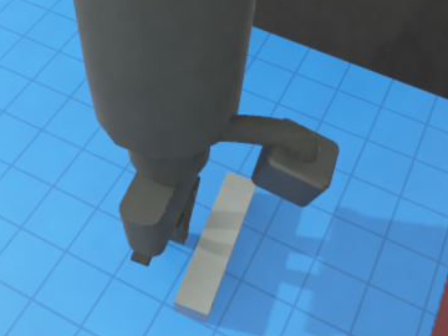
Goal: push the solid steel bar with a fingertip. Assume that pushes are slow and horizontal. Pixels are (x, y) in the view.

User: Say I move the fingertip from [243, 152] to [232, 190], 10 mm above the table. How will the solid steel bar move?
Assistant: It slides along with almost no turn.

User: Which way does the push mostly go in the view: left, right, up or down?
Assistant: down
